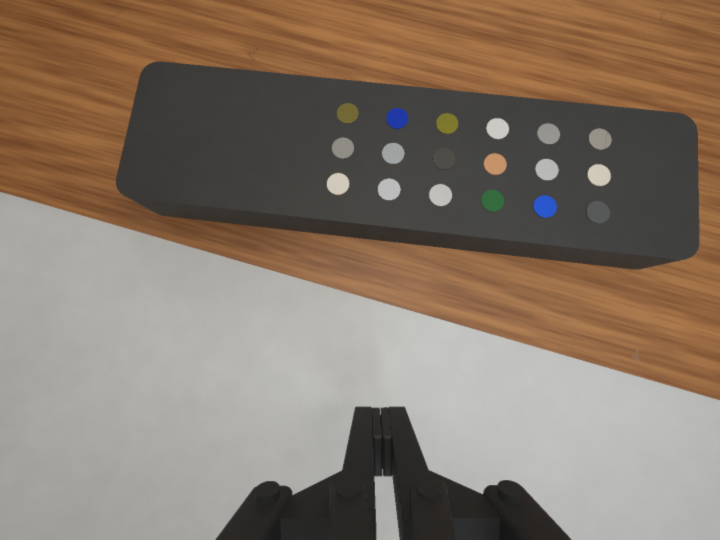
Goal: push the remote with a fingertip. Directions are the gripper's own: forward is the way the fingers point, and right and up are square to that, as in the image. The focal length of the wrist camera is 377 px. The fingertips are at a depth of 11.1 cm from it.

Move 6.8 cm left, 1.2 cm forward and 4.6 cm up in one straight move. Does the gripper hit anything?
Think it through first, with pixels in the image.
Path of the gripper's tip: [380, 424] to [160, 268]
Height above the table: 1.5 cm to 1.5 cm
Nothing is in the way.
Answer: No.

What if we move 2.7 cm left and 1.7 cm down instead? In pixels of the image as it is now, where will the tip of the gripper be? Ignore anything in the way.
[289, 480]

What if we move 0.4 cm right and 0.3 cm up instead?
[392, 413]
